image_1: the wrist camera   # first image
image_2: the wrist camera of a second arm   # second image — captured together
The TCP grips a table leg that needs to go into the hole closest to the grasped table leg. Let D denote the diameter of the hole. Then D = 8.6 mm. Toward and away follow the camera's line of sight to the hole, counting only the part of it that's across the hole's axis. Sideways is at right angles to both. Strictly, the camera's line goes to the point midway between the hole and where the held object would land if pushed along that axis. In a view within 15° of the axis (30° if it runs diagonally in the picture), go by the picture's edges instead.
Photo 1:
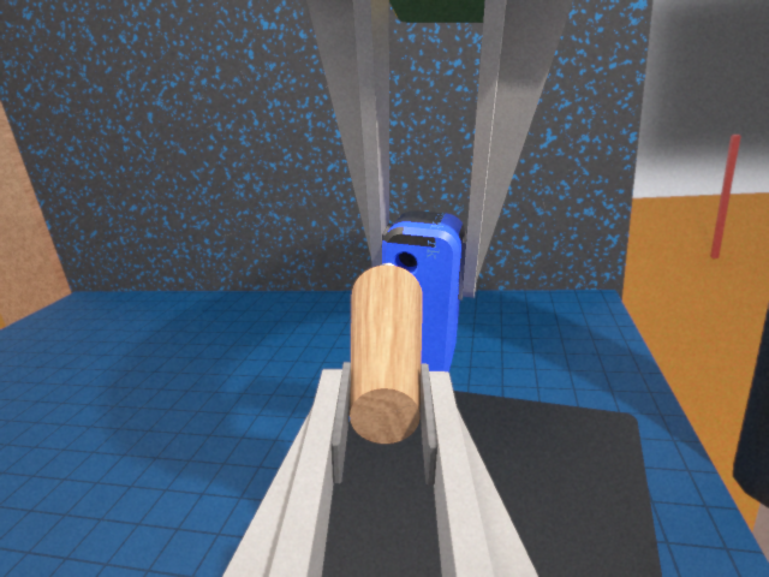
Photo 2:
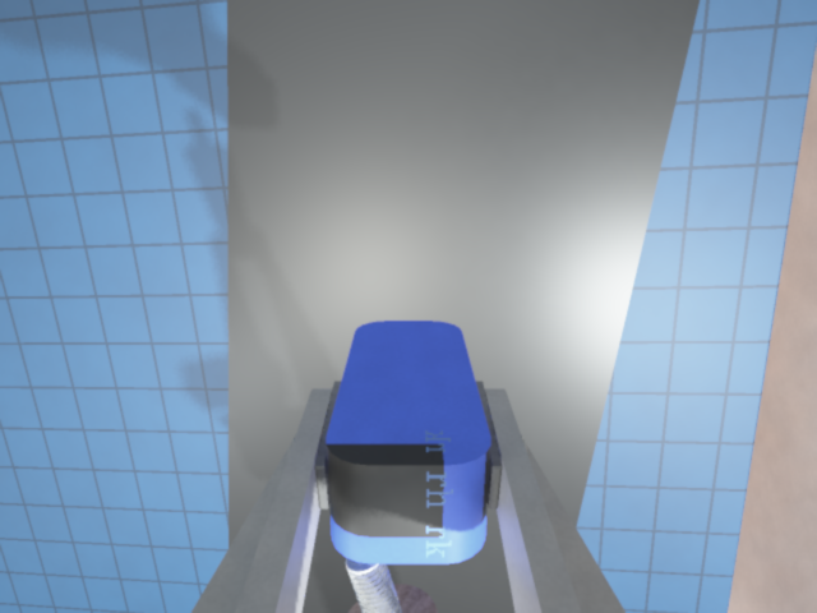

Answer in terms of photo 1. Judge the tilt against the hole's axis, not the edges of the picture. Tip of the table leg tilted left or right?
Left
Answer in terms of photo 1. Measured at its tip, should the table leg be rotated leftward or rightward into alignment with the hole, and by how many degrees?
Rightward, 12°
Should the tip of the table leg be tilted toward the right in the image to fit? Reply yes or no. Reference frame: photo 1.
yes
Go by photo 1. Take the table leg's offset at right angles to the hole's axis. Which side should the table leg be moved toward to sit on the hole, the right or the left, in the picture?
right
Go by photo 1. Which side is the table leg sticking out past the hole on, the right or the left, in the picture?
left
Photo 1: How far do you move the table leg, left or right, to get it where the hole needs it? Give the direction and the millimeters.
4 mm right
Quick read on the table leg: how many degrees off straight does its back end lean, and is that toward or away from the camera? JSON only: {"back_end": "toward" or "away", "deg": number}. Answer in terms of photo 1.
{"back_end": "toward", "deg": 7}
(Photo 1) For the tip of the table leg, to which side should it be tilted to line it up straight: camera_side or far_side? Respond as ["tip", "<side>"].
["tip", "camera_side"]
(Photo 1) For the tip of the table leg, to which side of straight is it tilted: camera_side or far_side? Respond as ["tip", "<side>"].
["tip", "far_side"]
